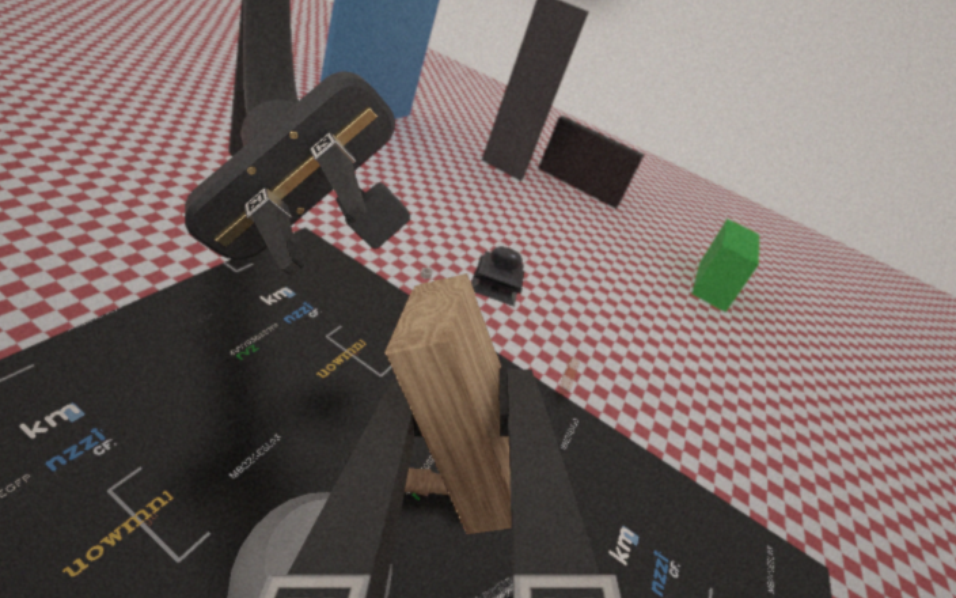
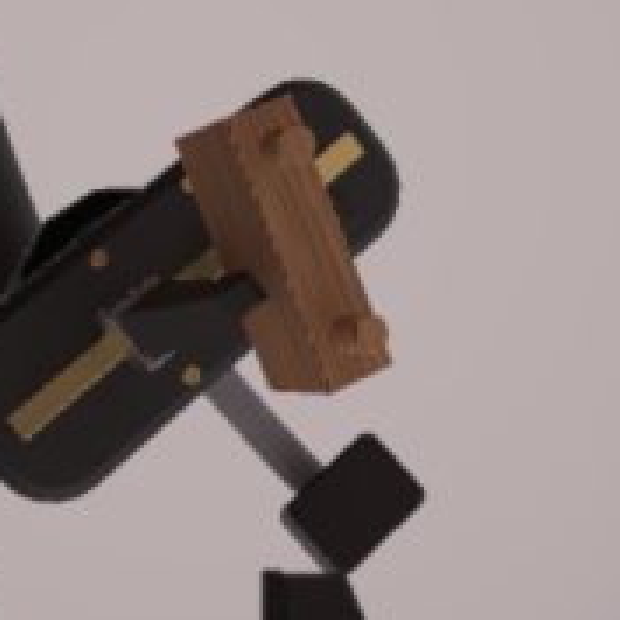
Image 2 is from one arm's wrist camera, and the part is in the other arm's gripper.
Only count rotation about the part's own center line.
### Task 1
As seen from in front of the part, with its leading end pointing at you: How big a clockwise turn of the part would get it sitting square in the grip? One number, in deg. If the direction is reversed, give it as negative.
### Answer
-17

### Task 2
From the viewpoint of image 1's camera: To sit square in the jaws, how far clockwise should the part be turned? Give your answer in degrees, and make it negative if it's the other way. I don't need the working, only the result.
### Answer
+17

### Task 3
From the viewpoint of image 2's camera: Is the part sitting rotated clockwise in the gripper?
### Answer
Yes

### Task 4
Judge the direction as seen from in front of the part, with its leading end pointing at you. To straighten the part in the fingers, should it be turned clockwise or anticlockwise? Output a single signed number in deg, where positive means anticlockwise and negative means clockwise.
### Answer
+17
